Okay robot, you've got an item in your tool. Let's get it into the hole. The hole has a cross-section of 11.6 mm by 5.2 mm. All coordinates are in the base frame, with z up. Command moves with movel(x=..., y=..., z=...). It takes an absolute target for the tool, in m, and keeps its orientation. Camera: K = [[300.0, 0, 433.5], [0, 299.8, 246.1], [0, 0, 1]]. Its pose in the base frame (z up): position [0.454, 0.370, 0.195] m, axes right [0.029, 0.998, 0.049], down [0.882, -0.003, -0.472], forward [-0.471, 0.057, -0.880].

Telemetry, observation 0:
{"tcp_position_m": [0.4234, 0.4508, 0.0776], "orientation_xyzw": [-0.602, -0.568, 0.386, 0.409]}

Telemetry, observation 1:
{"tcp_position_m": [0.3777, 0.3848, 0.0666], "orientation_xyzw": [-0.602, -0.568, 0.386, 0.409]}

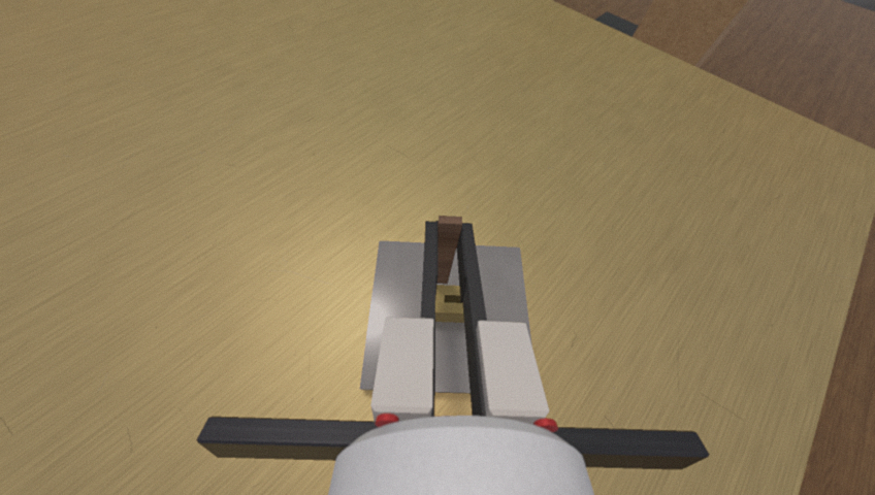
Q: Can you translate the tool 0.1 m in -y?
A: movel(x=0.3777, y=0.2848, z=0.0666)
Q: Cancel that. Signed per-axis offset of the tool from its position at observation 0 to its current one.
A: [-0.0457, -0.0660, -0.0110]
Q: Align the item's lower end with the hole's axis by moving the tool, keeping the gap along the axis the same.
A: movel(x=0.3891, y=0.3935, z=0.0666)
